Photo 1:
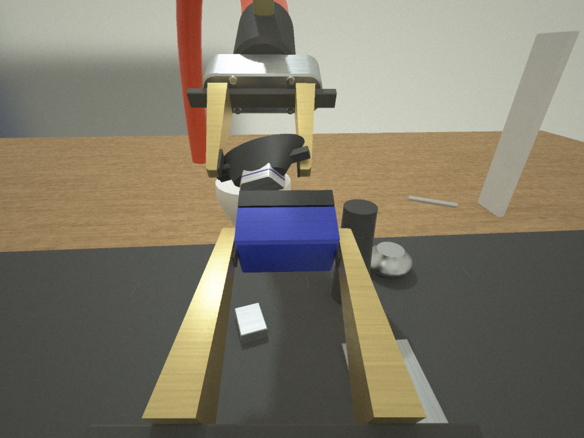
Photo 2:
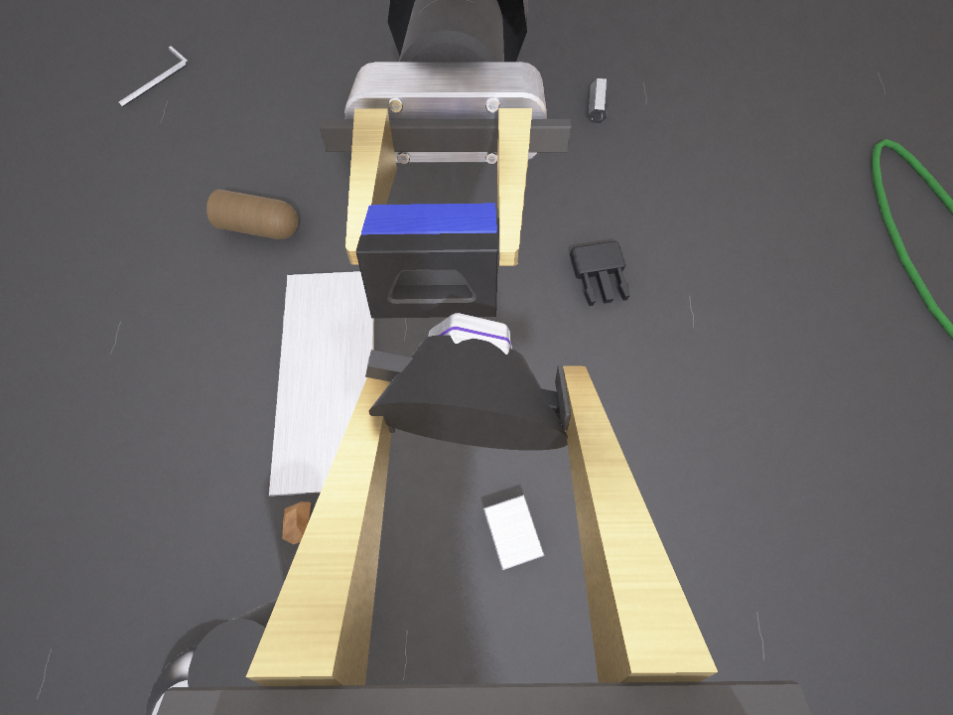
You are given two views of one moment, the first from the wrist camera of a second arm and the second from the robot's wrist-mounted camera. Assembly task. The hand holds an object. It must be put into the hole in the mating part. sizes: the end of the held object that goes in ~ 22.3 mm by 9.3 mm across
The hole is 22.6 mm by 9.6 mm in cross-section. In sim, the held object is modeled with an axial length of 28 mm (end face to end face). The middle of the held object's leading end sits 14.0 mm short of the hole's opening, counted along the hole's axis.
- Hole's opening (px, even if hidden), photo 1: (285, 208)
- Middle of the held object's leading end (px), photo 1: (258, 187)
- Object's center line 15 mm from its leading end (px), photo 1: (260, 167)
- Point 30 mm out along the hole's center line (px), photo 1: (284, 158)
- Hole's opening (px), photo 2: (430, 286)
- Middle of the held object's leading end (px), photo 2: (475, 329)
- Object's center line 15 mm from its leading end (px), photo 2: (475, 379)
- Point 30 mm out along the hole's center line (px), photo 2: (422, 371)
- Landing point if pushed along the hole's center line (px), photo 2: (475, 293)
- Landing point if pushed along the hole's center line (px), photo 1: (257, 212)
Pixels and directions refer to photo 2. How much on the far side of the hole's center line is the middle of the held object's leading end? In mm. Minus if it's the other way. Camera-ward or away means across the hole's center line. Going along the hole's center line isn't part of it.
1.5
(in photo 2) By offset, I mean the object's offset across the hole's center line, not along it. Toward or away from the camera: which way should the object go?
Toward the camera
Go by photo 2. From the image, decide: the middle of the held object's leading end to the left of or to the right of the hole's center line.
Right
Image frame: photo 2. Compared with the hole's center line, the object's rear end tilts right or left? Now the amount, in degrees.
Left, 1°
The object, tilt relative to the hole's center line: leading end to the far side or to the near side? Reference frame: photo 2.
Near side
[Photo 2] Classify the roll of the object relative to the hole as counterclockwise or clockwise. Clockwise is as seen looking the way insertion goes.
Clockwise
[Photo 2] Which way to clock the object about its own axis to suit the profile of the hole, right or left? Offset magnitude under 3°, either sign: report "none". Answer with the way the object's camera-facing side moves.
Left
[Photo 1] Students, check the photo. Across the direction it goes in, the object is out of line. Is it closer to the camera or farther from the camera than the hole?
Farther
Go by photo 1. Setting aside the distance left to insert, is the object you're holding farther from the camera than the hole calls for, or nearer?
Farther
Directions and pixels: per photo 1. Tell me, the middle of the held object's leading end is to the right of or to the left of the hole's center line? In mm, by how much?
Left, 11.9 mm
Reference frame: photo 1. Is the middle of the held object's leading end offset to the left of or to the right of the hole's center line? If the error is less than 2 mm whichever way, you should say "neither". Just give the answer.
Left
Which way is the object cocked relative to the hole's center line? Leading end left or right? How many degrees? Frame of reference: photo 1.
Left, 2°
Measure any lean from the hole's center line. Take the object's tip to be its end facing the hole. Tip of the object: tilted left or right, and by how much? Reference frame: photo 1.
Left by 2°
